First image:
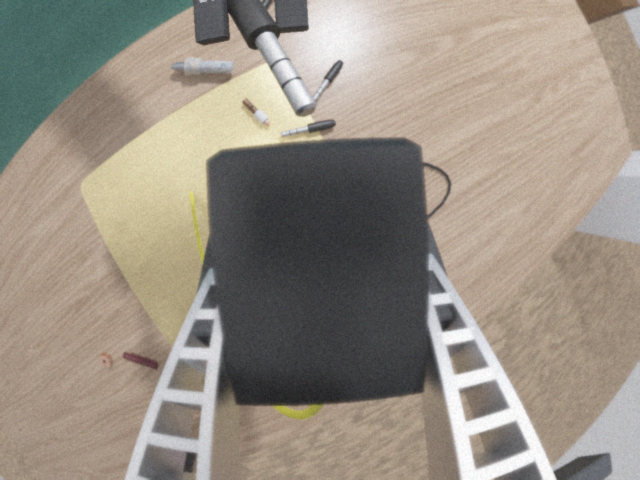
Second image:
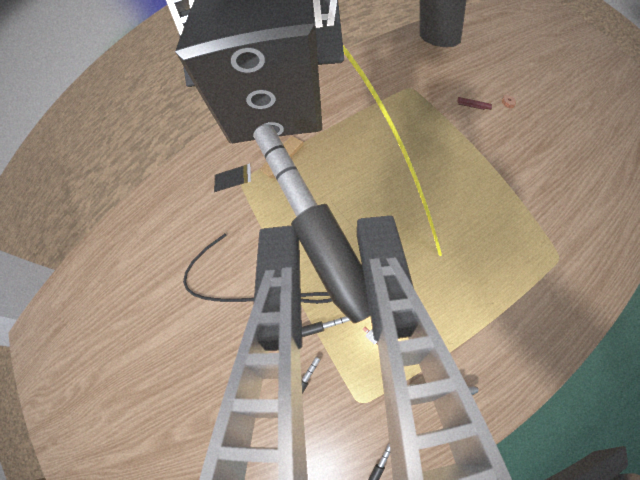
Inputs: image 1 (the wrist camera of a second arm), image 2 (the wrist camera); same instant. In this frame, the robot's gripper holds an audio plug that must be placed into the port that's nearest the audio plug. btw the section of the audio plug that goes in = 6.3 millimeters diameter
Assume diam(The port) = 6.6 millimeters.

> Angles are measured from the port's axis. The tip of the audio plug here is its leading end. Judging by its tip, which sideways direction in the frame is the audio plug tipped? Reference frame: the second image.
Left

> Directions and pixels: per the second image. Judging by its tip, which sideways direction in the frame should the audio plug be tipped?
Right

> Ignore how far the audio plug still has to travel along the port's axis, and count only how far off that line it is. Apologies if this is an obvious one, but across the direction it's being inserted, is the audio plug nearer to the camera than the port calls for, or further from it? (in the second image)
nearer

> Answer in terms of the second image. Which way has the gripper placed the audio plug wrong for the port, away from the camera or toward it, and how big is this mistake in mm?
Toward the camera, 2.2 mm.
